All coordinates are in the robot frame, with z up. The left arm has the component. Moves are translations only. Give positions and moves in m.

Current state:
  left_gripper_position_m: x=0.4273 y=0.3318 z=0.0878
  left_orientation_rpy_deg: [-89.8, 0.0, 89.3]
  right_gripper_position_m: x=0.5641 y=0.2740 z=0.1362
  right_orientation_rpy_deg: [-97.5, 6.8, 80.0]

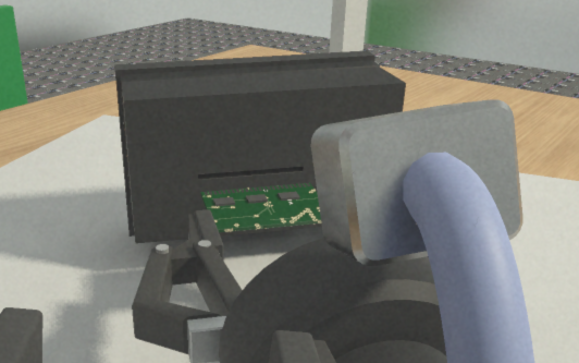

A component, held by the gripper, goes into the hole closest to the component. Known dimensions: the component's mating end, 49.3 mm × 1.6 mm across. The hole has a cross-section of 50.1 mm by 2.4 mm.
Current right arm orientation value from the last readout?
[-97.5, 6.8, 80.0]

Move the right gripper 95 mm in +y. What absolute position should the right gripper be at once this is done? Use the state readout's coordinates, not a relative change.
x=0.5641 y=0.3690 z=0.1362
